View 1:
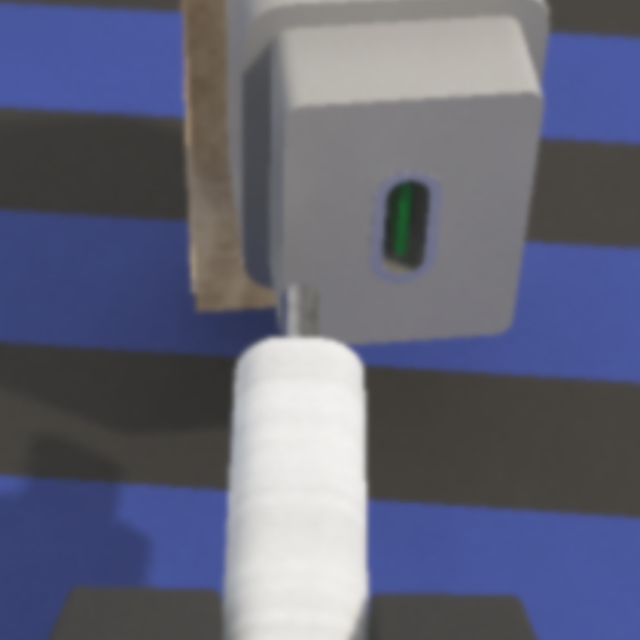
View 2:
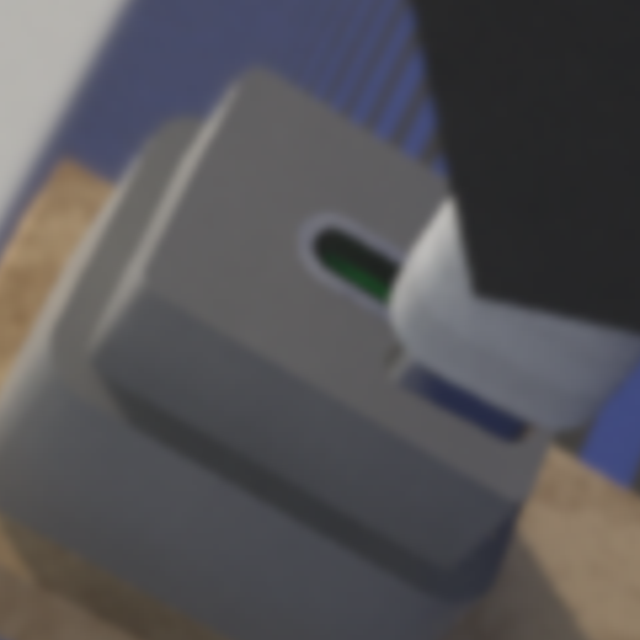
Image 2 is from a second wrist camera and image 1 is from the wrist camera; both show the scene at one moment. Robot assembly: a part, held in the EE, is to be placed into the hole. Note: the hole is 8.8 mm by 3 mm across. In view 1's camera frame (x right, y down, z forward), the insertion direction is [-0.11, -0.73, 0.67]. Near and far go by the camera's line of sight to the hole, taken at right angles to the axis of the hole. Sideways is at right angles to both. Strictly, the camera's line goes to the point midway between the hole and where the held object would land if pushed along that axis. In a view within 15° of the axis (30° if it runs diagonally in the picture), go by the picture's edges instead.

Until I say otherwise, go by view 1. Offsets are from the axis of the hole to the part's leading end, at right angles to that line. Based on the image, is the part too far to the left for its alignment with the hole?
Yes

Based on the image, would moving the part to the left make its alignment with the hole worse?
Yes

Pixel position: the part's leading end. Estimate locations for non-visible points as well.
(300, 327)

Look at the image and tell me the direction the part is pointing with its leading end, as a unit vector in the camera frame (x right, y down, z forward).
[0.02, -0.68, 0.73]

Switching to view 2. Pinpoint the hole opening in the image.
(386, 281)

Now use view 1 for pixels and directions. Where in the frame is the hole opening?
(405, 228)

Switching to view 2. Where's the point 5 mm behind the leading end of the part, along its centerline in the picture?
(490, 352)

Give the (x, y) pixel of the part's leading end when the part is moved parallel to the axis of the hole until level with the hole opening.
(422, 434)

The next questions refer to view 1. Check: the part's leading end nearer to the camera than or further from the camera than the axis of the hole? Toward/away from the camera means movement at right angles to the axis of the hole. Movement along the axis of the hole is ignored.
further

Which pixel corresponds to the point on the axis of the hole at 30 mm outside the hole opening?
(484, 583)

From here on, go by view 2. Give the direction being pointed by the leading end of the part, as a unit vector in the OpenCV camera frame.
[-0.41, 0.37, 0.83]

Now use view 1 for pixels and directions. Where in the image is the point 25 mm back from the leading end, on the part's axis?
(294, 610)

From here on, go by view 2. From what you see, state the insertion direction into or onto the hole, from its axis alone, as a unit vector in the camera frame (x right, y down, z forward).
[-0.52, 0.43, 0.74]

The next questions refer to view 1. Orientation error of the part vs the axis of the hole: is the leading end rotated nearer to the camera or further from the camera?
further

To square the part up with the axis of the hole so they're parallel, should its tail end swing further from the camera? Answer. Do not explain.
yes

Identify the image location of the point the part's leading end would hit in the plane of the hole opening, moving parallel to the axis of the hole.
(293, 285)

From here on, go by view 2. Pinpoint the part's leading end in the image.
(457, 395)
